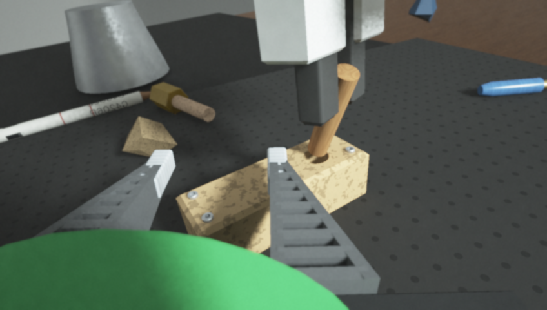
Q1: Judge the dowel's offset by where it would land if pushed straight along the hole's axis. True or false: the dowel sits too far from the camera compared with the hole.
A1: True
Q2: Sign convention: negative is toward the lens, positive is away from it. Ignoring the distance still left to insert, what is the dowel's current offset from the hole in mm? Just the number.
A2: 3
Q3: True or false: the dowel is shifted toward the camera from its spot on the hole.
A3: False
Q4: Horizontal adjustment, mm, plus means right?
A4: -1 mm
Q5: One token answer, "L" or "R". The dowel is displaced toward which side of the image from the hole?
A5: R
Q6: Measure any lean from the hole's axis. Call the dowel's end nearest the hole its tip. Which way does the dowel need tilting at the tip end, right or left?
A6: Right
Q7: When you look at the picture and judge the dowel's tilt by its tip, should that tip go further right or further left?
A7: The tip should go further right.
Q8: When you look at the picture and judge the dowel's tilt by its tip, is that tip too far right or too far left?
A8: The tip is too far left.
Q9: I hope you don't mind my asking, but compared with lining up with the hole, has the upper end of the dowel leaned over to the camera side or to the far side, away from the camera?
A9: Camera side
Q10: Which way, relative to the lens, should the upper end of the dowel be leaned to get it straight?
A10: Away from the lens
